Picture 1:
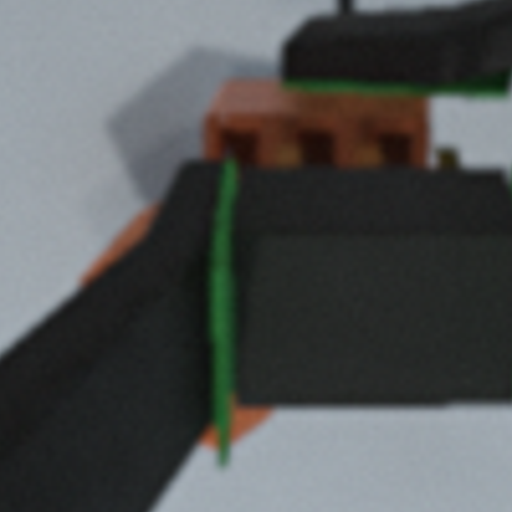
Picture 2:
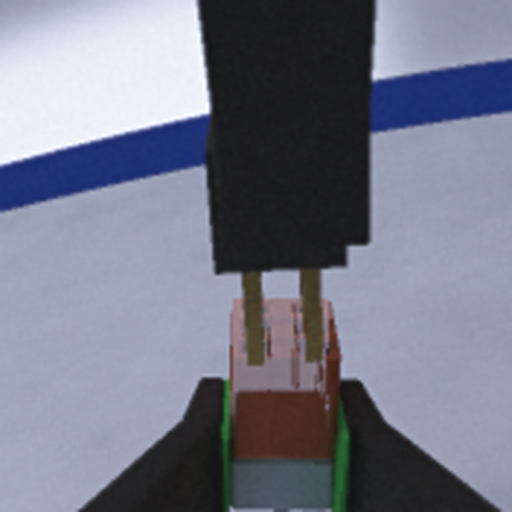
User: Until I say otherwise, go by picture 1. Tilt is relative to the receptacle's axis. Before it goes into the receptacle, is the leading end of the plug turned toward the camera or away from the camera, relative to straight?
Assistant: toward

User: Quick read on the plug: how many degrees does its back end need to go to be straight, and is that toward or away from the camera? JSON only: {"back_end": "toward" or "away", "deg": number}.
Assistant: {"back_end": "toward", "deg": 3.4}

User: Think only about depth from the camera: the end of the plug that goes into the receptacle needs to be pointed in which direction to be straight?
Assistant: Away from the camera

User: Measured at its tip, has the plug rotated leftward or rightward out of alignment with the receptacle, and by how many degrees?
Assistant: Leftward, 4.8°

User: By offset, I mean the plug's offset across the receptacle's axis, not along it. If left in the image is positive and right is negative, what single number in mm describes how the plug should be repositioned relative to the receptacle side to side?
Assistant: +5 mm

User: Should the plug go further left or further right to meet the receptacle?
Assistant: left
